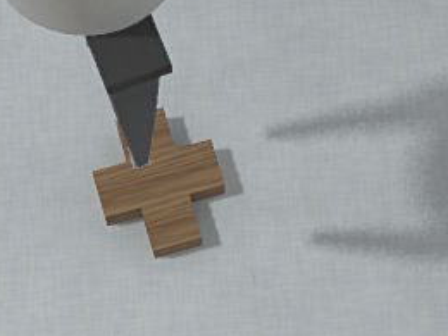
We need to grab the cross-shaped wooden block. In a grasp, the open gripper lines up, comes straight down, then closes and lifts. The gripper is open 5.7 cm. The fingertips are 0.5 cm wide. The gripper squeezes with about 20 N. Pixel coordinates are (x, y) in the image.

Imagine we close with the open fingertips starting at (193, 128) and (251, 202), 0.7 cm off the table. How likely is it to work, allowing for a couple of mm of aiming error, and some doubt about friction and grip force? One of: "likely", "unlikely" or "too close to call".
unlikely
